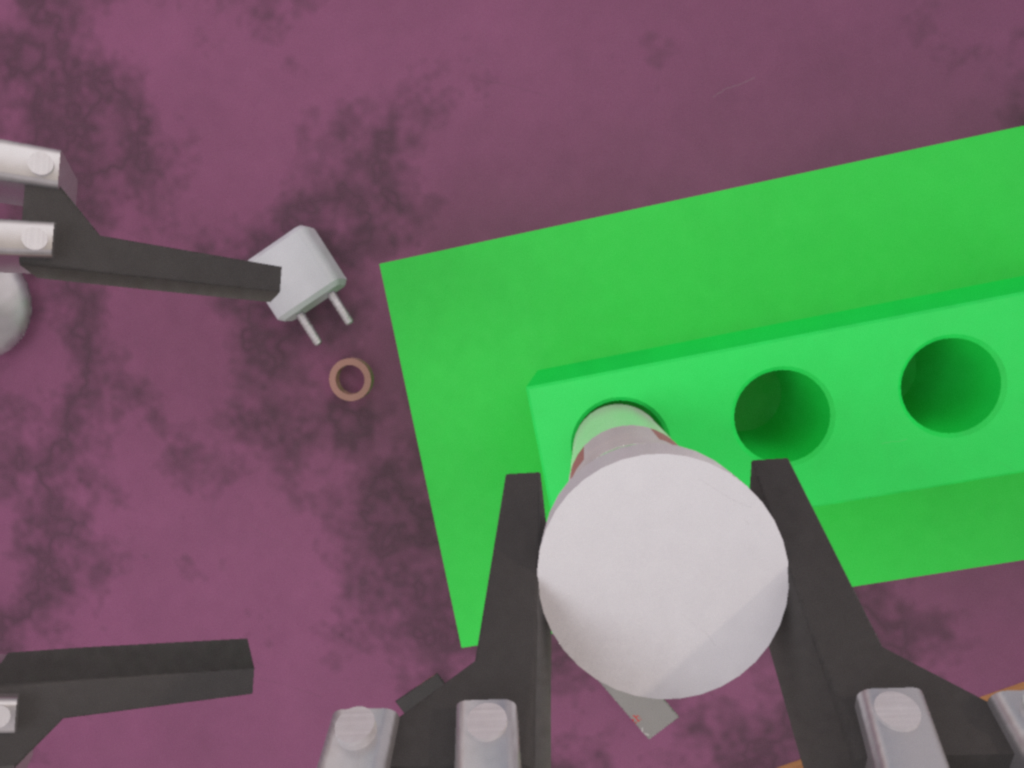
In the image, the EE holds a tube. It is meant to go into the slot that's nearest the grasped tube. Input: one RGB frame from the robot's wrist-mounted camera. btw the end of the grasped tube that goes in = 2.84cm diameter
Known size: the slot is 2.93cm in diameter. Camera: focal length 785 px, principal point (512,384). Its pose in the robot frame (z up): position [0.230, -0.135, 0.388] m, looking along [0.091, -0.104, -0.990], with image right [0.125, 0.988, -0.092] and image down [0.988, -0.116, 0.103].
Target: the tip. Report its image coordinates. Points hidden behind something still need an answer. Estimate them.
(618,449)

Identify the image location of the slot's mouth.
(620,446)

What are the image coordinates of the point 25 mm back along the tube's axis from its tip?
(622,460)

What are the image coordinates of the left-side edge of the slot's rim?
(574,445)

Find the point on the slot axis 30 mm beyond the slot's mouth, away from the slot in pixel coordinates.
(625,465)

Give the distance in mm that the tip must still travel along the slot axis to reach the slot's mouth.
Unclear from nearly end-on: roughly 0 to 16 mm. A side view would settle it.

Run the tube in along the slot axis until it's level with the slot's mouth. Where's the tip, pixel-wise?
(618,448)

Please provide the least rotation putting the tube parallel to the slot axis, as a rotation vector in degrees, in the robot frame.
[0, 3, 0]

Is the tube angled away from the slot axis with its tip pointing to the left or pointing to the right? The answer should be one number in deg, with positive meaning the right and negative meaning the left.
0

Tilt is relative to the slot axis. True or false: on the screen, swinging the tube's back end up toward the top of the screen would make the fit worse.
True

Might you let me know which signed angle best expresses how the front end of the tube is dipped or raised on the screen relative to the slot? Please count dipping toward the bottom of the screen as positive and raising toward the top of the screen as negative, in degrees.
+3°

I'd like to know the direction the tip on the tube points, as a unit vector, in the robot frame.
[0.06, -0.01, -1.00]

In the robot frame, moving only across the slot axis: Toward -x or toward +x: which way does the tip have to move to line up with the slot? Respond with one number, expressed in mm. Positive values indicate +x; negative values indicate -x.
0

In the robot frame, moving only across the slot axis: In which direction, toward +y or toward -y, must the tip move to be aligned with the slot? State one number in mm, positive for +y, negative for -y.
1

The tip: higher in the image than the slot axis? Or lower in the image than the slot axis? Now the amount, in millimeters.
1 mm lower
